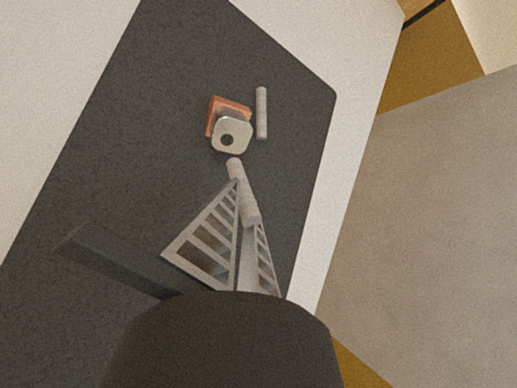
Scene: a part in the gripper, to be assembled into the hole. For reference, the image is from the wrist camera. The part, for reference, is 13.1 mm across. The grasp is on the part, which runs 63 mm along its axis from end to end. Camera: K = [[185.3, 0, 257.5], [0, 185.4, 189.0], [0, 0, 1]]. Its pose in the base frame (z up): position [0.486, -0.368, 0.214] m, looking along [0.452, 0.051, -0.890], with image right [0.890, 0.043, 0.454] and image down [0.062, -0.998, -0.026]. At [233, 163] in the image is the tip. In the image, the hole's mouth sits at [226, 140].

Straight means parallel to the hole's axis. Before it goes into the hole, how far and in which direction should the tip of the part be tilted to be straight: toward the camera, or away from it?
2° away from the camera

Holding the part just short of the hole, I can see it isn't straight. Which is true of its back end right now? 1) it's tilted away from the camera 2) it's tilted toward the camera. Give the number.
1

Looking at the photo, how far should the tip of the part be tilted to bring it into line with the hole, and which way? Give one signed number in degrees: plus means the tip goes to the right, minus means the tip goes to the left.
2°

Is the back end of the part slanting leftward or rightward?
It slants rightward.

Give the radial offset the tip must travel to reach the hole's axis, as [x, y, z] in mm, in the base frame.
[-0.7, 0.5, 0.5]

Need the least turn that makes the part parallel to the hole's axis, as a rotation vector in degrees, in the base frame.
[-1, -2, -2]

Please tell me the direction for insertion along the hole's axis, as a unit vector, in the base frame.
[0.05, 0.70, -0.71]

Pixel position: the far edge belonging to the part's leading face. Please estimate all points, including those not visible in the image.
[235, 169]

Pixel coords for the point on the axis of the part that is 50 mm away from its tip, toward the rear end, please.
[247, 206]

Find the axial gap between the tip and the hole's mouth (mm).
40.1 mm

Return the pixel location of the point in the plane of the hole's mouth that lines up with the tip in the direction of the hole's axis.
[227, 140]

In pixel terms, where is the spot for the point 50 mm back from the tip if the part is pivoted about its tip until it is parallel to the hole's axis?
[245, 206]
